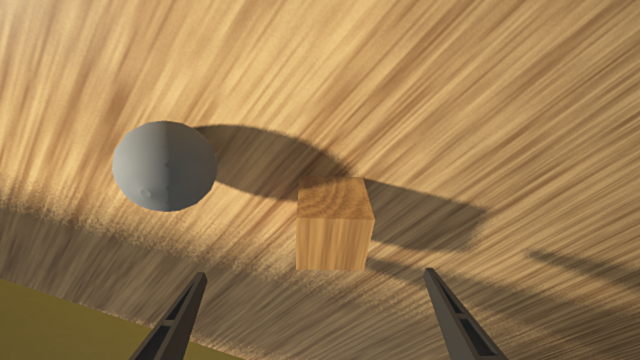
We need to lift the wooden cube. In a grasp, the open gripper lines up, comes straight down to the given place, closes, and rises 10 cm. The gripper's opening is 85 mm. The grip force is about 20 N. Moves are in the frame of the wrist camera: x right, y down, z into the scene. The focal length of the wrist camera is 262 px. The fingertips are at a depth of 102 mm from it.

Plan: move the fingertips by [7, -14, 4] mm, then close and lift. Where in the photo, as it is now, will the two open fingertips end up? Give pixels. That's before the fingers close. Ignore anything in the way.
[226, 236] and [437, 233]

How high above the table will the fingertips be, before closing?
17 mm

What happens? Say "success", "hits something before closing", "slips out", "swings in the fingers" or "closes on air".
success
